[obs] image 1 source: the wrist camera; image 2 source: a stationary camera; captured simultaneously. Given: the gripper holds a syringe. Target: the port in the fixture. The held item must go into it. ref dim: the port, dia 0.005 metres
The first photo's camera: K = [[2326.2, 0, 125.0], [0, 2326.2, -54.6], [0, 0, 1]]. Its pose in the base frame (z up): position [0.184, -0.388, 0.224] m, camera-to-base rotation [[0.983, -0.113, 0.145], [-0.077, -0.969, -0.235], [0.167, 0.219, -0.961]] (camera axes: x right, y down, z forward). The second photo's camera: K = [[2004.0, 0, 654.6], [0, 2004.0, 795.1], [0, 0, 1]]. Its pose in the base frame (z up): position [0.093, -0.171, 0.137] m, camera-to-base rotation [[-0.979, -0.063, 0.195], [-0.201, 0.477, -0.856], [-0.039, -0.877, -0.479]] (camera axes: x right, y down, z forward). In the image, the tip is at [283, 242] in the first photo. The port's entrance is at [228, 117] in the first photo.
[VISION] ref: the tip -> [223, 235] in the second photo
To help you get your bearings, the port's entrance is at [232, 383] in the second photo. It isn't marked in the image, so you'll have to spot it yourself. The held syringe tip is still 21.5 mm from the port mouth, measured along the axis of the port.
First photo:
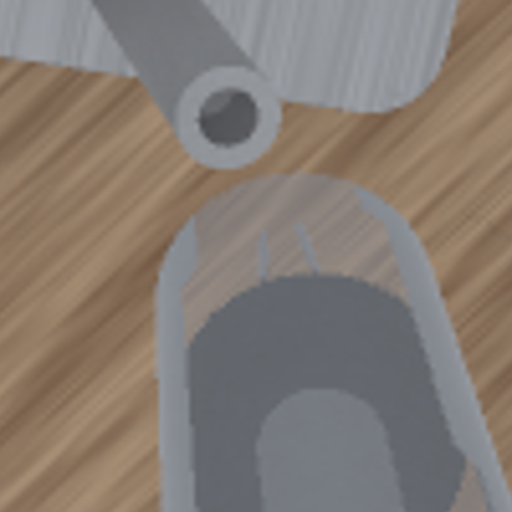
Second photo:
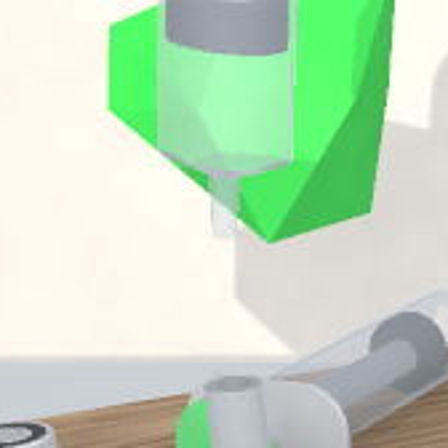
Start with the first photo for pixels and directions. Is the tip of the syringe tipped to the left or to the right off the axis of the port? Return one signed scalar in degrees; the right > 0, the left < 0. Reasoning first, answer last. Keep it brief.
Tip at [283, 242]
30 mm back along its center line: [317, 423]
If it were straight, that would be at [401, 415]
The difference has a component of 82.6 px to the left
At about 16.43 px/mm, that's 82.6 / 16.43 = 5.0 mm
Its back end leans asin(5.0 / 30) = 10° that way, so its tip points to the right
=> 10

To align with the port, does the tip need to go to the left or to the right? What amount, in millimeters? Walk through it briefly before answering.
Tip at [283, 242], port at [228, 117]
Gap along the axis ≈ 21.5 mm
Pushed straight in, it lands at [221, 150]
Its miss has a component of 6.6 px to the left
Scale that way ≈ 12.2 px/mm
Offset = 6.6 / 12.2 = 0.5 mm
=> 0.5 mm right

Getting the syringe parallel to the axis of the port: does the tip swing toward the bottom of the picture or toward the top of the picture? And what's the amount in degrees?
1° down

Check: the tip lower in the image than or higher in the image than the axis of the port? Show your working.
Tip at [283, 242], port at [228, 117]
Gap along the axis ≈ 21.5 mm
Pushed straight in, it lands at [221, 150]
Its miss has a component of 32.9 px toward the bottom of the picture
Scale that way ≈ 11.91 px/mm
Offset = 32.9 / 11.91 = 2.8 mm
=> Lower

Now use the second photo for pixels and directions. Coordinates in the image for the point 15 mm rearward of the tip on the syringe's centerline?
[225, 131]

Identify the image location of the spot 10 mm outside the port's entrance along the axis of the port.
[223, 318]

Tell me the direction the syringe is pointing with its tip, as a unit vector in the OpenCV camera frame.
[-0.13, 0.85, 0.51]

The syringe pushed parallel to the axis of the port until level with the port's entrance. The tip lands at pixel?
[244, 378]
